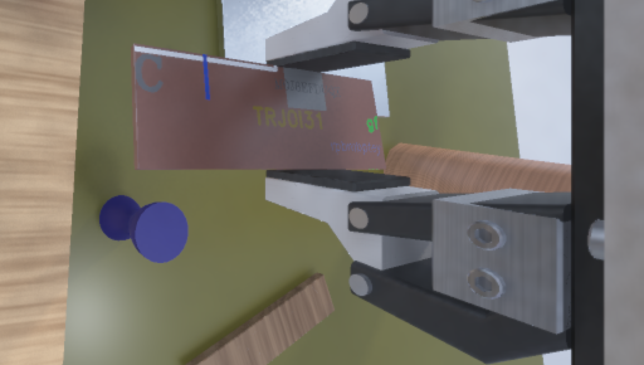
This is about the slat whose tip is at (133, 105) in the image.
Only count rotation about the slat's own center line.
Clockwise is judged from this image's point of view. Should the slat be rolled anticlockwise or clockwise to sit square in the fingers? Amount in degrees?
11 deg clockwise
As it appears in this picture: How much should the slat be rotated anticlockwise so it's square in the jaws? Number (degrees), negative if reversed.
-11
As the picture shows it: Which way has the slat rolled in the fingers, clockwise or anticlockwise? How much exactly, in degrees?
11 deg anticlockwise
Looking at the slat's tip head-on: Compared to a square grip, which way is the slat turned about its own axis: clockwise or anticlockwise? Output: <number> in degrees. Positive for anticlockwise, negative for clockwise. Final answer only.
11
